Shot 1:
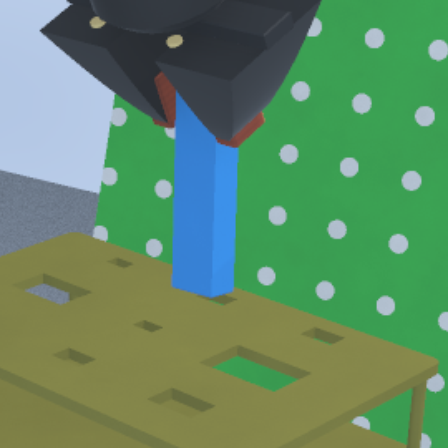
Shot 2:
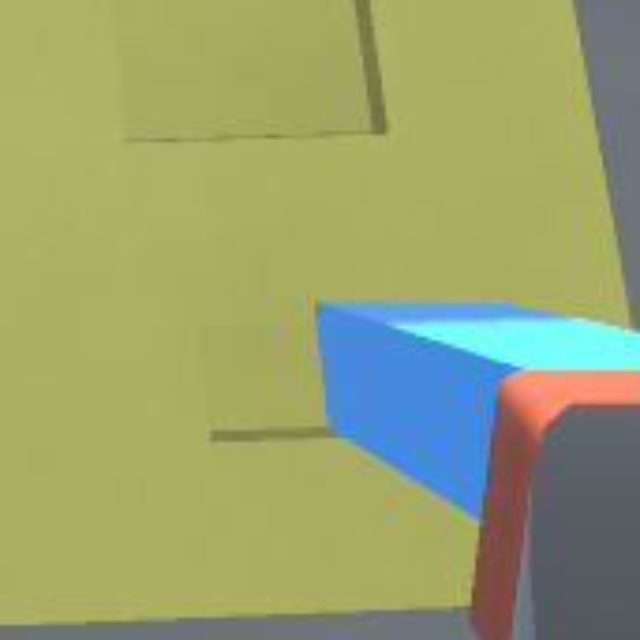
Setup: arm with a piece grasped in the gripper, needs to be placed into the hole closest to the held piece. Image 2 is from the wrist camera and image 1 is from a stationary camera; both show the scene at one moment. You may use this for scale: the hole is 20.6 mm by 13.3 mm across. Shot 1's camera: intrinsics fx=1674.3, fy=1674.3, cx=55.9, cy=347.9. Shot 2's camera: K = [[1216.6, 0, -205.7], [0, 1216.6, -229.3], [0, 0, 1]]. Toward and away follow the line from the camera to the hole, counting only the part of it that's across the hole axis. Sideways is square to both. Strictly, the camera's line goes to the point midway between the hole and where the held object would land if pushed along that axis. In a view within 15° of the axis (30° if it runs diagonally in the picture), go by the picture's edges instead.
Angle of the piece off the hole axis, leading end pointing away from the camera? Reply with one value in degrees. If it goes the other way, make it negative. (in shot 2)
7
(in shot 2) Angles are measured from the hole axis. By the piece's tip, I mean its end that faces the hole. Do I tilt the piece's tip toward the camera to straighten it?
Yes.
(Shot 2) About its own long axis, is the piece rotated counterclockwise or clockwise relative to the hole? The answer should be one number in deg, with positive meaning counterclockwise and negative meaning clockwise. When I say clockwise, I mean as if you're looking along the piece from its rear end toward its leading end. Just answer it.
-2
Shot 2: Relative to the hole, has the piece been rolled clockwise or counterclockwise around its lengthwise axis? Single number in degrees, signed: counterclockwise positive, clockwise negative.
-2
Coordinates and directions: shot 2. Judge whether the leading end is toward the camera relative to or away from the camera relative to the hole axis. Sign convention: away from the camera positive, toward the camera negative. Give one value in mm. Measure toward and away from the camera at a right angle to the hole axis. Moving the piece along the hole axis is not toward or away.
-7
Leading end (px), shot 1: (202, 290)
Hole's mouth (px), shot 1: (181, 402)
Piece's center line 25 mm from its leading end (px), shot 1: (204, 219)
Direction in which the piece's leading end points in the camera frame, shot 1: [0.00, 0.95, 0.31]
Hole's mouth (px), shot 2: (285, 381)
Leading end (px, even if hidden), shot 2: (417, 364)
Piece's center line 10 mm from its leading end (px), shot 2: (461, 381)
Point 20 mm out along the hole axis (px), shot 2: (357, 427)
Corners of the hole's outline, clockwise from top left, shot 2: (198, 328), (359, 321), (374, 436), (210, 442)
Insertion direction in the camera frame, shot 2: [0.00, 0.23, 0.97]
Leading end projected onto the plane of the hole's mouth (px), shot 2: (264, 290)
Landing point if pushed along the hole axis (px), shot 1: (198, 391)
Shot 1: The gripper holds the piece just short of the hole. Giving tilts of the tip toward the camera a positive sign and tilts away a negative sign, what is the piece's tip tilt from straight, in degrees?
+7°
